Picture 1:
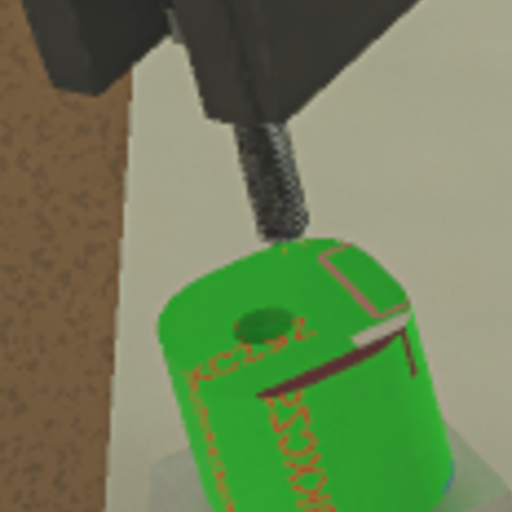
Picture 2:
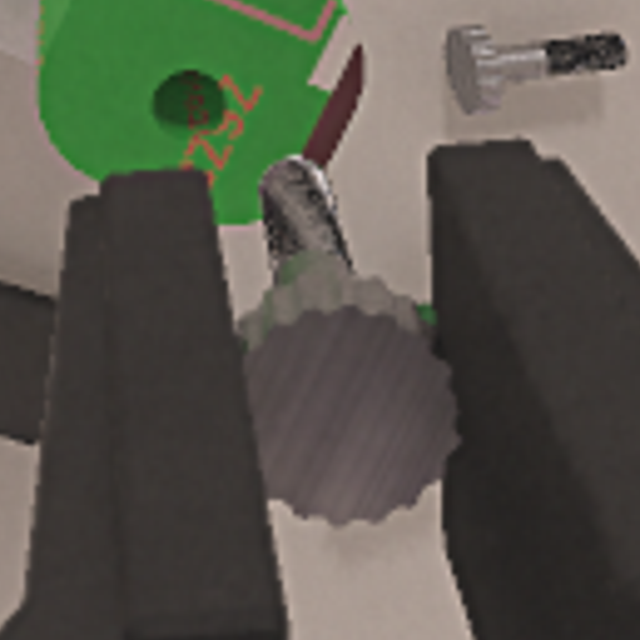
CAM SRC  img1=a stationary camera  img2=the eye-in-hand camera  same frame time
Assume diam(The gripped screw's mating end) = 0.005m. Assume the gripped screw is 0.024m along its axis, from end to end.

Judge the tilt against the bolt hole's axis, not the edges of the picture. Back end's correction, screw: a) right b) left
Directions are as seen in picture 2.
a
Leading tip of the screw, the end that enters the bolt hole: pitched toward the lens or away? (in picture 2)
Away
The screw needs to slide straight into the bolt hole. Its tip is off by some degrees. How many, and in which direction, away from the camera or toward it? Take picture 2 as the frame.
6 degrees, away from the camera.
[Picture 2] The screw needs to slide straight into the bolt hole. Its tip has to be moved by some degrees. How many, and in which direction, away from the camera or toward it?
6 degrees, toward the camera.
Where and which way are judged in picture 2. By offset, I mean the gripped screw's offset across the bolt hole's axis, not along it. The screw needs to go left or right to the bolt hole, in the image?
Left
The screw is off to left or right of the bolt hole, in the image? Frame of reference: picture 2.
Right
